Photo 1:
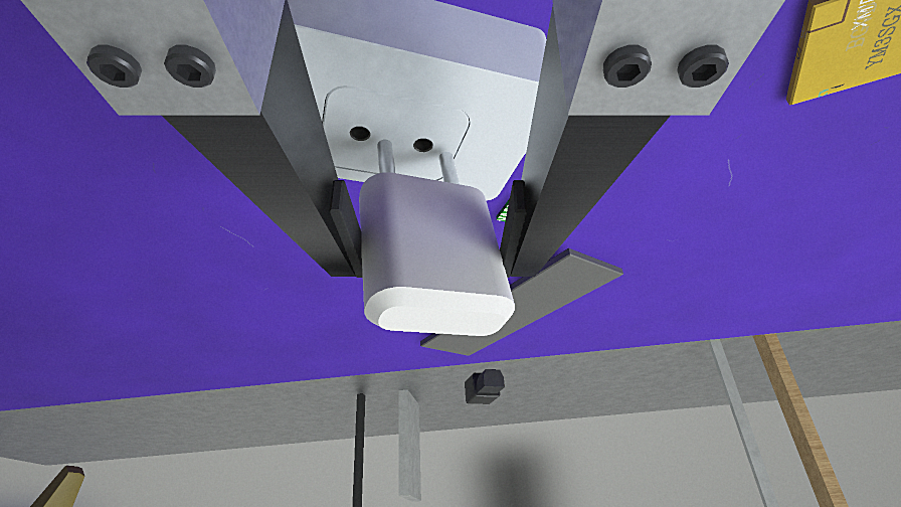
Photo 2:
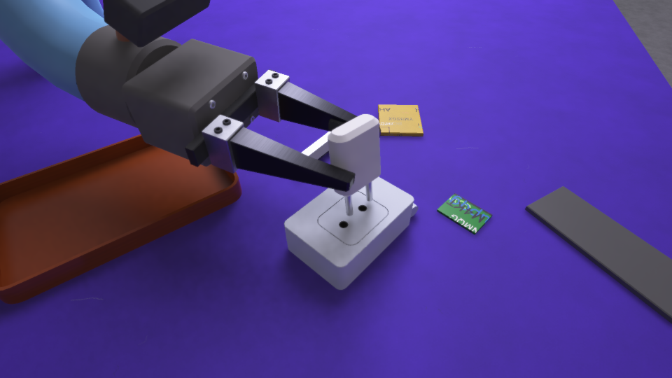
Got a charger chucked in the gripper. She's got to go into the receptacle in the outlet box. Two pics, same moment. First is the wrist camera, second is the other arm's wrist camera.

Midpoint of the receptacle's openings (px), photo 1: (392, 139)
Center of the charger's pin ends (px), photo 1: (415, 150)
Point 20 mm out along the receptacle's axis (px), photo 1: (391, 193)
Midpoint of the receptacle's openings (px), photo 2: (353, 216)
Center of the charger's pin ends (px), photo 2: (360, 206)
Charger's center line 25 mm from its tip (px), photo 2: (357, 175)
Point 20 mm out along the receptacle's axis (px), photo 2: (353, 194)
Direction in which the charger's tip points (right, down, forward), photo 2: [0.10, 0.80, 0.59]
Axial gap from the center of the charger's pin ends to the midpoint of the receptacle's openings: 3.0 mm
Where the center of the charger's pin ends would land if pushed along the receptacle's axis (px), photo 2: (359, 209)
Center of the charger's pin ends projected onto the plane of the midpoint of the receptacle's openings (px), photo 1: (415, 143)
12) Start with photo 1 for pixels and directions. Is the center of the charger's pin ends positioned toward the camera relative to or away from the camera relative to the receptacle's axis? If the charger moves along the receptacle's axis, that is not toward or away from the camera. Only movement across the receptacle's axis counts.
Away
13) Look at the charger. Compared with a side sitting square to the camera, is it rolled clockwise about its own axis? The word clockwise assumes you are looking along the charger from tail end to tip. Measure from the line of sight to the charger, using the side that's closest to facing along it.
Yes
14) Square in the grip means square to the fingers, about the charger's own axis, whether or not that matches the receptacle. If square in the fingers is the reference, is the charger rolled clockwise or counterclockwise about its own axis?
Clockwise
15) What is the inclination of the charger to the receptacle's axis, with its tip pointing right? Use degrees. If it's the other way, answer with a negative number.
-5
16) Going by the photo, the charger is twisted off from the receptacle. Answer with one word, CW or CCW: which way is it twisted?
CW
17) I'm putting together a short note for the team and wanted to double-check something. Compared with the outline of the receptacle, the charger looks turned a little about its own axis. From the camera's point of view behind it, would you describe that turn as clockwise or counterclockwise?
Clockwise
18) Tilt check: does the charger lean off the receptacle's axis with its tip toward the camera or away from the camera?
Away
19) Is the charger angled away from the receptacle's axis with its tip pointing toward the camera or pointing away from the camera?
Away
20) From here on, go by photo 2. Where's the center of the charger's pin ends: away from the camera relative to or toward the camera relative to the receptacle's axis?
Away
